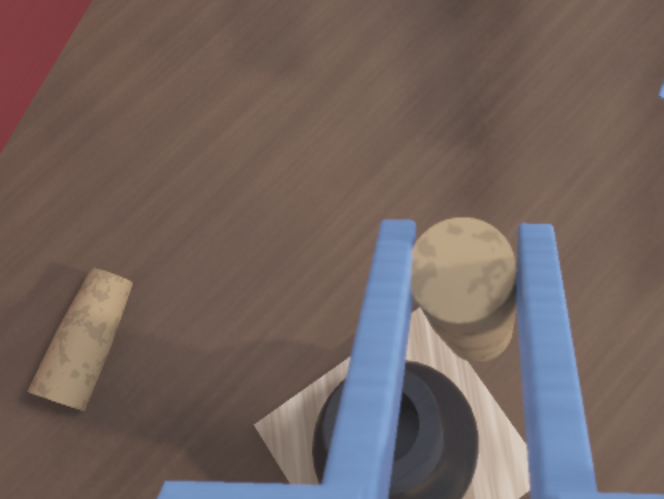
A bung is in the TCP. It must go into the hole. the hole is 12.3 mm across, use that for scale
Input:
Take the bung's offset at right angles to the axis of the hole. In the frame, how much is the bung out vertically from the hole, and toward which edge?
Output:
10.4 mm, toward the top edge
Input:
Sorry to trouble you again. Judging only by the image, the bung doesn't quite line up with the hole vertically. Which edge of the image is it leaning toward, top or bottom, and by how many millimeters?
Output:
Top, 10.4 mm
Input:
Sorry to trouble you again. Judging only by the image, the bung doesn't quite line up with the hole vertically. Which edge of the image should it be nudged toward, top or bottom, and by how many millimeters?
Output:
Bottom, 10.4 mm
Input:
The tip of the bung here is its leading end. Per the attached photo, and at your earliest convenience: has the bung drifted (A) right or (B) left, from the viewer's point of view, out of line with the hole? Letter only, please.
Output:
A
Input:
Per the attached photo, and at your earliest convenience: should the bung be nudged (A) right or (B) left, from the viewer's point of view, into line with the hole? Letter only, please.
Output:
B
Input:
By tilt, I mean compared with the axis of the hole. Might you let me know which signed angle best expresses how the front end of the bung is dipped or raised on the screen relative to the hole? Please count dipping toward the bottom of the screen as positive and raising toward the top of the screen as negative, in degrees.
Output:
+4°
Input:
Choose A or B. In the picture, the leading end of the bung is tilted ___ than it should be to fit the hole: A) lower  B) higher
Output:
A
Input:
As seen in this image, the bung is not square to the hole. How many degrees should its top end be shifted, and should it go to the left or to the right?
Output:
5 degrees, to the right
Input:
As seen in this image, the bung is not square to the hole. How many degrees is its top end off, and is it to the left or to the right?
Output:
5 degrees, to the left
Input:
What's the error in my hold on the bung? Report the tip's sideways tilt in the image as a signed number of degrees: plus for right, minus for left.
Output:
5°
